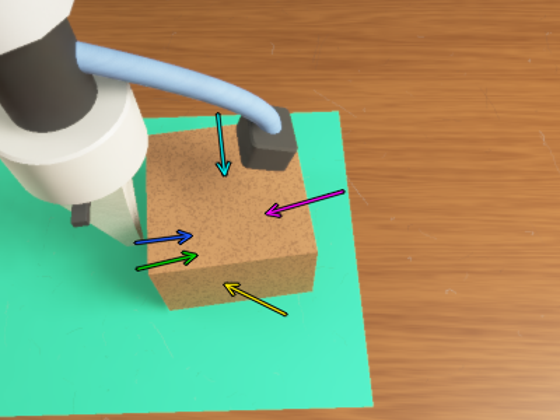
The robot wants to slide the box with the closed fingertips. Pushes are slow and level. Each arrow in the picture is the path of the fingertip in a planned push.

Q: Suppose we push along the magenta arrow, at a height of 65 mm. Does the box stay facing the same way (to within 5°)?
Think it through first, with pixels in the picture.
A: The push goes from (342, 191) to (267, 213).
In the picture, it goes mostly left.
The center of mass is at (230, 214). Projected to the push's height, it's at (226, 194).
The push's line passes below the center of mass.
Pushing left, below the center of mass, turns it clockwise.
Answer: No
